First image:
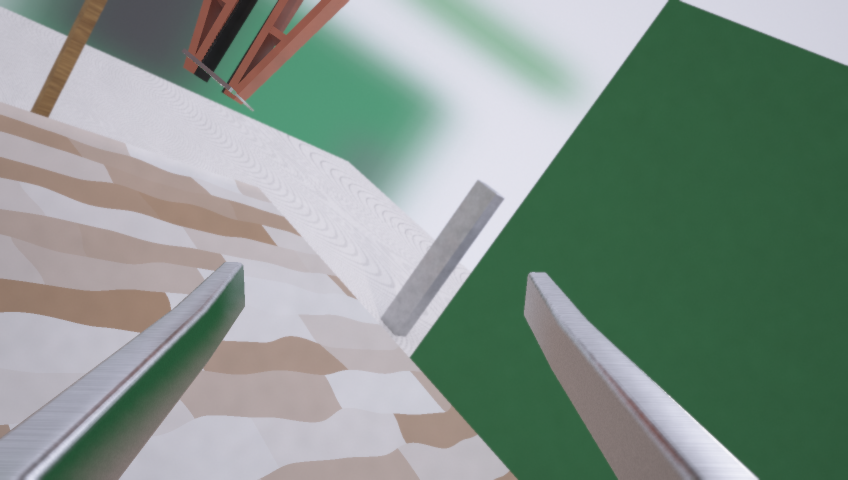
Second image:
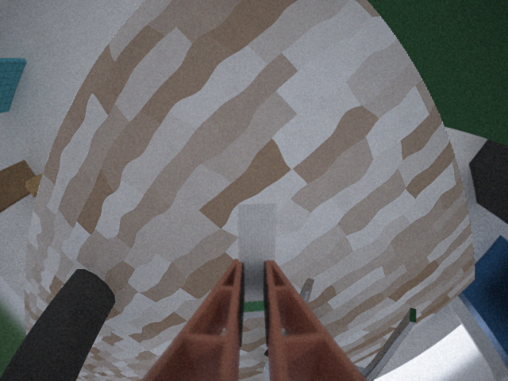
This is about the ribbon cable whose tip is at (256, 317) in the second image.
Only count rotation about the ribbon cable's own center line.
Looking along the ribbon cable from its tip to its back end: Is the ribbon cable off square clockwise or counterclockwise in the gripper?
Clockwise
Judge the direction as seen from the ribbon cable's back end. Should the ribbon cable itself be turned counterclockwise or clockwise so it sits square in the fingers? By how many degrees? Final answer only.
7° clockwise
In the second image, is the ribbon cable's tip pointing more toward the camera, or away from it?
Away
